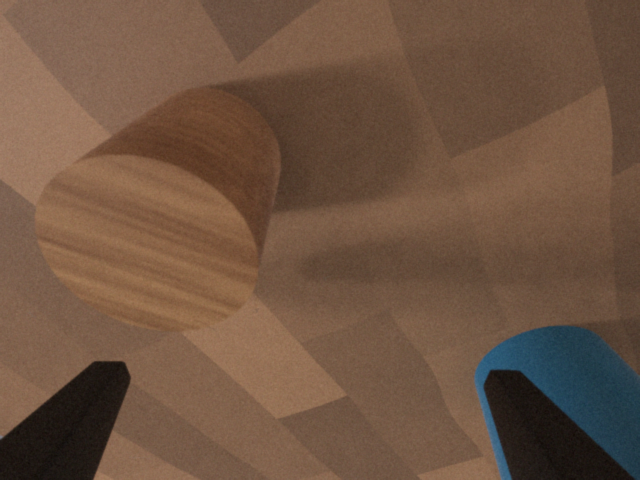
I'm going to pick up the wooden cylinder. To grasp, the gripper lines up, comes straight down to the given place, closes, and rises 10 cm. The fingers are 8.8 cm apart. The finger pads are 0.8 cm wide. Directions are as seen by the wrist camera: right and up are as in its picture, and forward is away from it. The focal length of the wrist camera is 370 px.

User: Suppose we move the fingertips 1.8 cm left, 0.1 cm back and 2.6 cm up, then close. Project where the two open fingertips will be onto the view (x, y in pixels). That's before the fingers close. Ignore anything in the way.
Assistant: (54, 262) and (416, 272)

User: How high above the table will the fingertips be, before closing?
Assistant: 1.8 cm

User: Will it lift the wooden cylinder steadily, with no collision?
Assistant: No

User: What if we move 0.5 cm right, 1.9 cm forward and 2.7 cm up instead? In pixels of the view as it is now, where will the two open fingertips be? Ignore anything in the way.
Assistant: (177, 255) and (474, 263)
